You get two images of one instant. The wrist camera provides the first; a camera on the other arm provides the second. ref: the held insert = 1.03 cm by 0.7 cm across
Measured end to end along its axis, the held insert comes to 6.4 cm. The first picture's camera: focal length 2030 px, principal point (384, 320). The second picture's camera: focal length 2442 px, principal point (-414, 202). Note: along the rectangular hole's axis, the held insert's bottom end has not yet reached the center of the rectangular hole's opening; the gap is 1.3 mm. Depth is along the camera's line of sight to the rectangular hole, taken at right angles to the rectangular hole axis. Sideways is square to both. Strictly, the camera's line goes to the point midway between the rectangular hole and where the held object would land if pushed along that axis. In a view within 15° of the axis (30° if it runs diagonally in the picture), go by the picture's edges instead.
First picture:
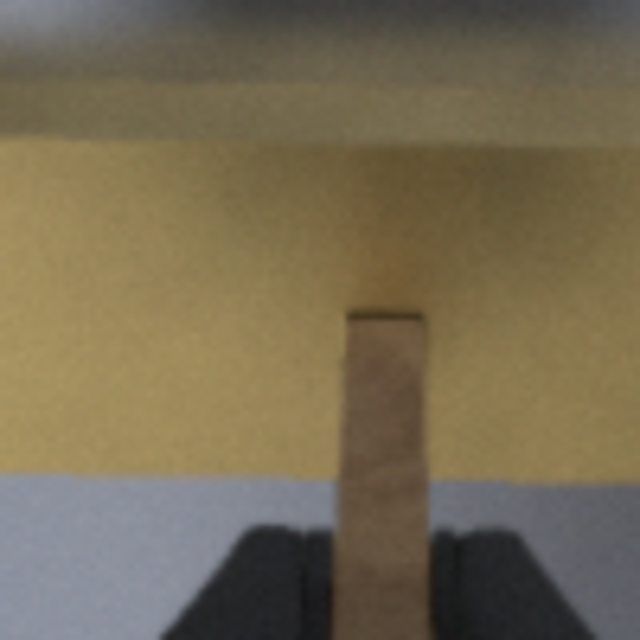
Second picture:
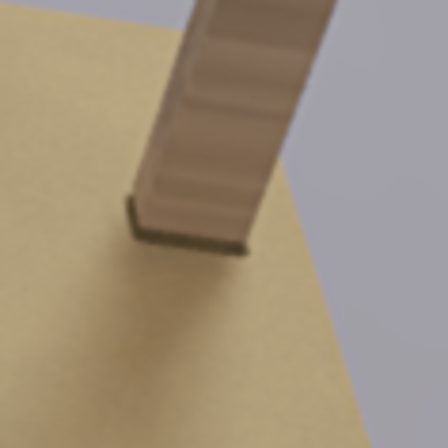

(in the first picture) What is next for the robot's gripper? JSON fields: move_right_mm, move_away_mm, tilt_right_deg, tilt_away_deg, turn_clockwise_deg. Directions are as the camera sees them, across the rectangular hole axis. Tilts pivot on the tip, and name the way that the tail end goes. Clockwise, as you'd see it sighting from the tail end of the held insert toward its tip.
{"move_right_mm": -0.1, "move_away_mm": 0.1, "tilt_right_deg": 0, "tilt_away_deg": 0, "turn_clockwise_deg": 0}
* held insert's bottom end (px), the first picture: (383, 370)
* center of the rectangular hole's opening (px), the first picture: (382, 366)
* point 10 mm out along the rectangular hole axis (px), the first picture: (382, 408)
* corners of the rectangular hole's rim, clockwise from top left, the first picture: (344, 312), (423, 314), (420, 418), (343, 417)
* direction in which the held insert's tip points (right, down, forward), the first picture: [0.00, -0.35, 0.94]
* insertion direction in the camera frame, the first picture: [0.01, -0.35, 0.94]
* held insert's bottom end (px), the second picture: (189, 213)
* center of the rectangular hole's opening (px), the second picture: (185, 225)
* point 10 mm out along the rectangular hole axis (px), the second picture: (216, 139)
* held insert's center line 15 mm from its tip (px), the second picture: (235, 82)
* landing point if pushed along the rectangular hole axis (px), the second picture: (185, 224)
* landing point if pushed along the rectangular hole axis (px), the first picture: (383, 365)
